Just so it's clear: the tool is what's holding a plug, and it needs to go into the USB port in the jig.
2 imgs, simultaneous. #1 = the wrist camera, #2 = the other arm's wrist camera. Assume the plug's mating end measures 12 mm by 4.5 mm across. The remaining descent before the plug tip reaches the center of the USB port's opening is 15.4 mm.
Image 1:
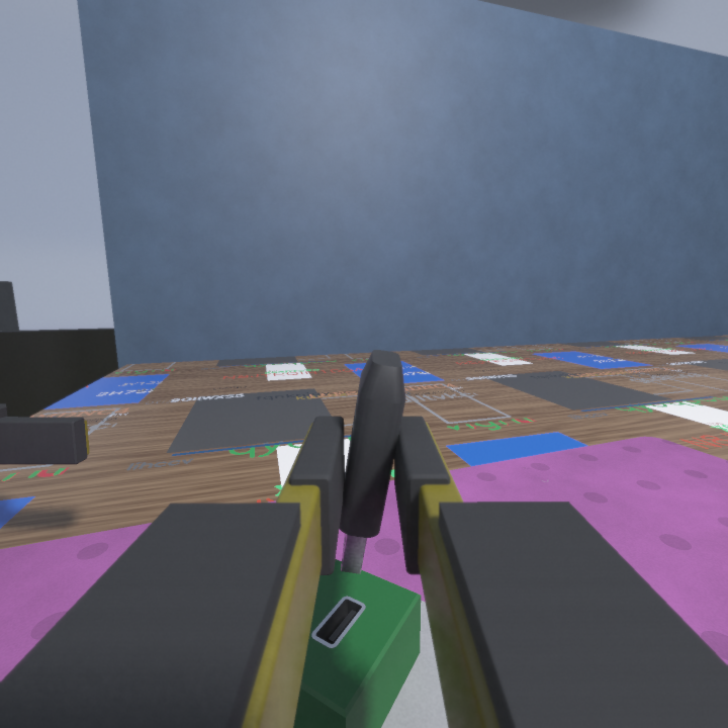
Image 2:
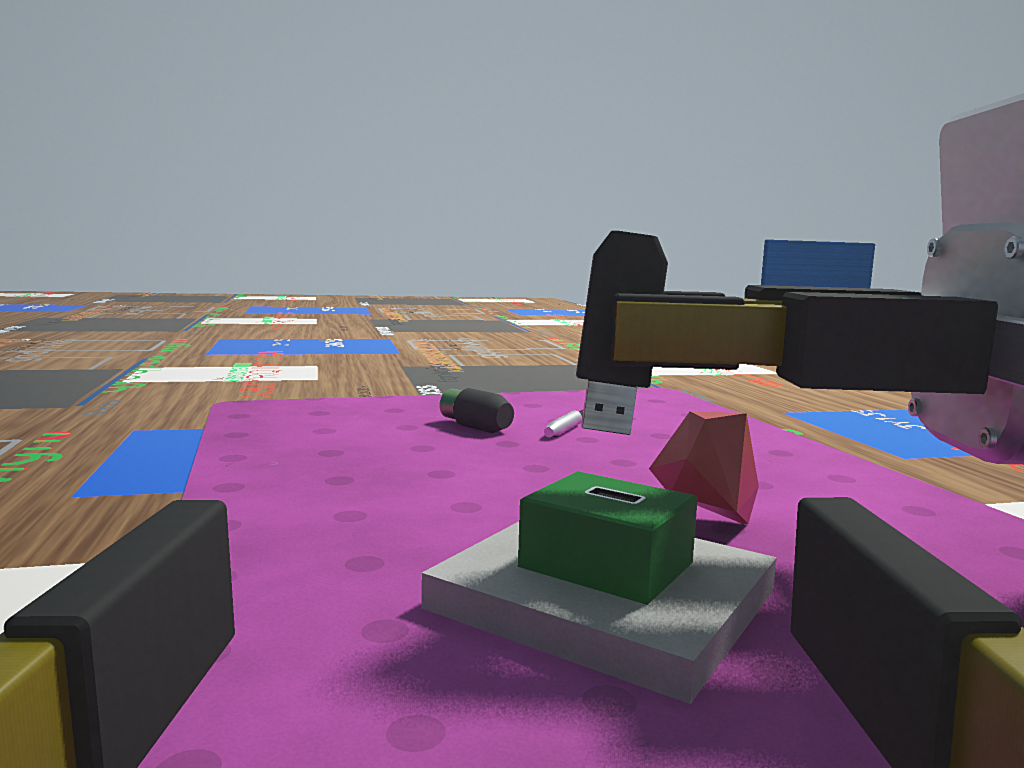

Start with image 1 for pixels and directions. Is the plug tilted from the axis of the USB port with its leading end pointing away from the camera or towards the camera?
Away

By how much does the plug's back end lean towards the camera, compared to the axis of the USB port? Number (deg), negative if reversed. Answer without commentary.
+7

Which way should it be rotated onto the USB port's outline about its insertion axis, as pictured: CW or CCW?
CW

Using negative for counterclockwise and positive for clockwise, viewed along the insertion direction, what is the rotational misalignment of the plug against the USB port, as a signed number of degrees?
-31°

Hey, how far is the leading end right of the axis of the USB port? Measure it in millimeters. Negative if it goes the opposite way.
+3.1

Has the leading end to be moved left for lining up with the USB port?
Yes

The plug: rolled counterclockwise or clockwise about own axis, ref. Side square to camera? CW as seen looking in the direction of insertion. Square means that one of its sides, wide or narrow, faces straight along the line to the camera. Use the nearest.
Counterclockwise

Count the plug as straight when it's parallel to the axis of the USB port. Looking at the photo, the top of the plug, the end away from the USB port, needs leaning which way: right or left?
left
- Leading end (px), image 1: (351, 553)
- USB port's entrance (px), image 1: (339, 620)
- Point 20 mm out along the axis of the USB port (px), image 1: (338, 543)
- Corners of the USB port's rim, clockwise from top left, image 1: (346, 598), (362, 606), (332, 645), (314, 635)
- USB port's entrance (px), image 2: (614, 494)
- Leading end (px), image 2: (605, 431)
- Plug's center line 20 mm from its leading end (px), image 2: (616, 351)
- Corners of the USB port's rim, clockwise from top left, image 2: (587, 492), (596, 487), (642, 497), (634, 502)
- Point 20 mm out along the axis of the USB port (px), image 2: (619, 415)
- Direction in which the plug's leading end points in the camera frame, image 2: [-0.14, 0.99, 0.02]
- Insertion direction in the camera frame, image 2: [-0.03, 0.98, 0.18]
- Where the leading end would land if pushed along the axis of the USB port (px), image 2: (602, 490)
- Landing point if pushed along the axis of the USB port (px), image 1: (352, 610)

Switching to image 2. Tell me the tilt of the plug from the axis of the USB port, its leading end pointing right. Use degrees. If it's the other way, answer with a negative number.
-5

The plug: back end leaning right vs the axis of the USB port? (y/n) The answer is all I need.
Yes
